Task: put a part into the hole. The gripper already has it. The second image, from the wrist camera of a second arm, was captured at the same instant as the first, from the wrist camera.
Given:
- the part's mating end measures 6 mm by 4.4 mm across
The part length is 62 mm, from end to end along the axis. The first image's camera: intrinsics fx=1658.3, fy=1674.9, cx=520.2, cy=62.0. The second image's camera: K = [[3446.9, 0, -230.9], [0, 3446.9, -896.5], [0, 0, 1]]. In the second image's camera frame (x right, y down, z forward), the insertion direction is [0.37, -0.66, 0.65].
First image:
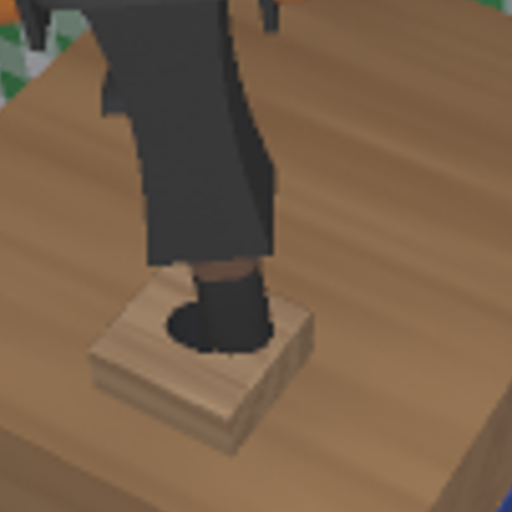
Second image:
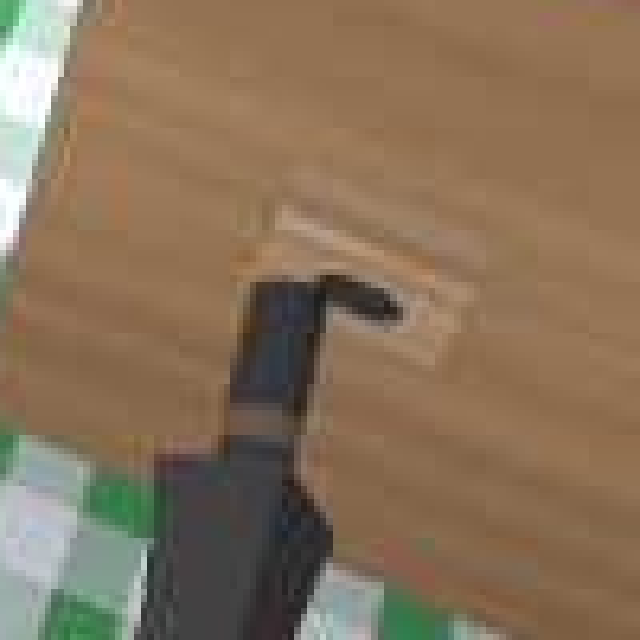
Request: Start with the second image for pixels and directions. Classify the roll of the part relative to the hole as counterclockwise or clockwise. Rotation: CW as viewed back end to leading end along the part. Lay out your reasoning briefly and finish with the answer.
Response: Across its leading end, its midline runs from (254, 293) to (327, 296)
Matched to the hole, that would run from (252, 281) to (329, 307)
So it's rolled about 32° counterclockwise
Final answer: Counterclockwise
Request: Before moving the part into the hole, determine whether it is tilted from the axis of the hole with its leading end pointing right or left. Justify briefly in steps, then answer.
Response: Leading end at (290, 294)
20 mm back along its center line: (233, 547)
If it were straight, that would be at (213, 545)
The difference has a component of 20.7 px right
At about 14.66 px/mm, that's 20.7 / 14.66 = 1.4 mm
Its back end leans asin(1.4 / 20) = 4° that way, so its leading end points left
Final answer: Left
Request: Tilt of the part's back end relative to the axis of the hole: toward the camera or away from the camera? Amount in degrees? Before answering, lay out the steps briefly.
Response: If it were straight, the part would be seen about 63° from end-on
It's seen about 61° from end-on
Its back end leans 63 - 61 = 2° toward the camera, so its leading end points away from the camera
Final answer: Toward, 2 degrees
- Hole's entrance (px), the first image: (201, 327)
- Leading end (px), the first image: (241, 335)
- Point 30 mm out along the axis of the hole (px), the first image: (171, 90)
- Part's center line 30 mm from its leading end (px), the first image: (185, 97)
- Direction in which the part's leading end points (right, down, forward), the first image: [0.03, 0.73, 0.68]
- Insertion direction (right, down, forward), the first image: [-0.05, 0.74, 0.67]
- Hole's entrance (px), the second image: (358, 297)
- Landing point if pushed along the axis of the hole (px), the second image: (297, 272)
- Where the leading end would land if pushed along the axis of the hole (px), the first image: (242, 348)
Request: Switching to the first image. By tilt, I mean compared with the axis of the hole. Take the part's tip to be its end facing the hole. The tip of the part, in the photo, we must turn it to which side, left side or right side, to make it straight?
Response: left
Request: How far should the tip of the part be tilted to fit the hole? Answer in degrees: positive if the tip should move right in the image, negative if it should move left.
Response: -5°
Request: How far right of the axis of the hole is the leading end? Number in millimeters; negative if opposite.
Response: 3.5
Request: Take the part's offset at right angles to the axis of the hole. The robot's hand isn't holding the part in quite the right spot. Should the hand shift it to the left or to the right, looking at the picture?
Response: It should shift it to the left.
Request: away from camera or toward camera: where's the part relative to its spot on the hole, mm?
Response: toward camera, 3.2 mm
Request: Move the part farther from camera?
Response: Yes
